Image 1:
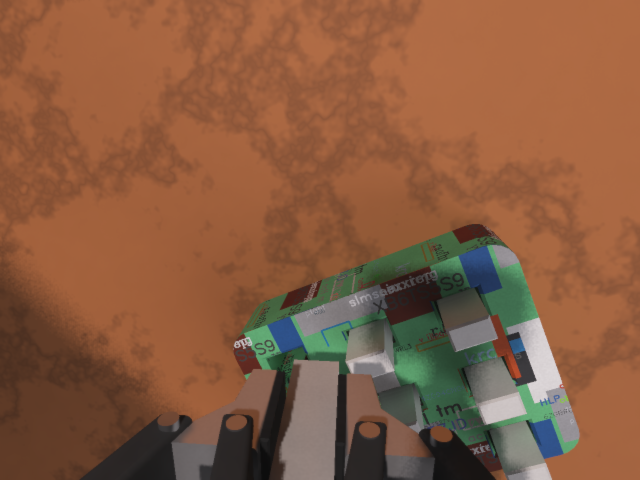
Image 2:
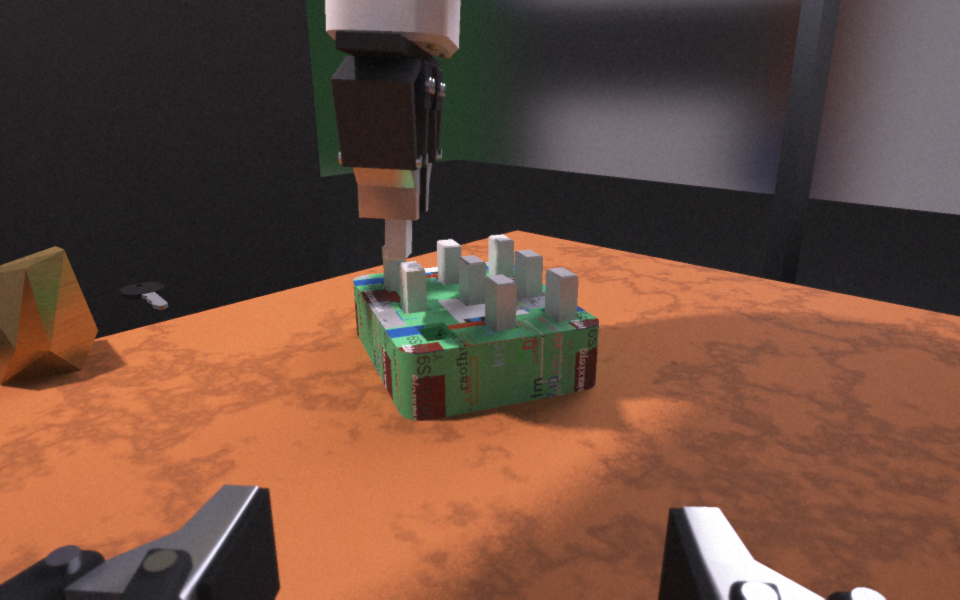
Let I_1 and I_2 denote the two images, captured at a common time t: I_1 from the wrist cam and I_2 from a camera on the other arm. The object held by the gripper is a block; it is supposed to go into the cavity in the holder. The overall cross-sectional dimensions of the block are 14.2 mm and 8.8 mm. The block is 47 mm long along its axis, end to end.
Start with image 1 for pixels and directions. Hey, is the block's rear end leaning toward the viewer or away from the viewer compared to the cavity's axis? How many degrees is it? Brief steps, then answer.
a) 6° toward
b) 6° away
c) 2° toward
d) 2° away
If it were straight, the block would be seen about 34° from end-on
It's seen about 36° from end-on
Its rear end leans 36 - 34 = 2° away from the viewer, so its tip points toward the viewer
=> d
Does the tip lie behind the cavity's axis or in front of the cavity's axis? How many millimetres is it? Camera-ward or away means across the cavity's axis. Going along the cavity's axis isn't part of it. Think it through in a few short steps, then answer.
Image 1: tip at (316, 371), cavity at (288, 365)
Image 2: tip at (398, 256), cavity at (435, 331)
Let g be the gap along the axis, d the offset away from image 1's camera, and s the offset to the right in image 1
s ≈ 9.9 mm
In image 1 it looks -1.4 mm out along the axis: 0.56 g + 0.83 d - 0.04 s = -1.4
In image 2 it looks 32.6 mm out along the axis: 0.93 g - 0.14 d + 0.34 s = 32.6
Solving: g = 28.4 mm, d = -20.4 mm
=> In front, 20.4 mm
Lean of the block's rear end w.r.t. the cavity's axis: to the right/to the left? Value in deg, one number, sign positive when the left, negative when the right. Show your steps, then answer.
Tip at (316, 371)
30 mm back along its center line: (307, 443)
If it were straight, that would be at (300, 438)
The difference has a component of 8.4 px to the right
At about 3.96 px/mm, that's 8.4 / 3.96 = 2.1 mm
Its rear end leans asin(2.1 / 30) = 4° that way, so its tip points to the left
=> -4
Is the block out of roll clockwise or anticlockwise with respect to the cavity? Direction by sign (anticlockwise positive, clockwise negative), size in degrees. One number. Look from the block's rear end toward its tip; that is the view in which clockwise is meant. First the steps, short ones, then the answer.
Across its tip, its midline runs from (296, 370) to (336, 372)
Matched to the cavity, that would run from (298, 377) to (334, 364)
So it's rolled about 25° clockwise
=> -25
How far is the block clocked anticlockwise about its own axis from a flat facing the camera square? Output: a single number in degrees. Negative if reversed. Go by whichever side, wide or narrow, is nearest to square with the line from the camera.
+6
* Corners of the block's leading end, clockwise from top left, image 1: (296, 360), (336, 362), (336, 381), (297, 379)
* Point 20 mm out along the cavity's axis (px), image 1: (277, 397)
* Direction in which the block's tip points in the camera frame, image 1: [0.06, -0.32, 0.94]
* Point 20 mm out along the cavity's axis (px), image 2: (434, 286)
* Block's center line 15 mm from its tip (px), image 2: (398, 222)
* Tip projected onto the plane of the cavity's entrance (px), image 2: (401, 318)
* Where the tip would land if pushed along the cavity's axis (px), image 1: (326, 329)
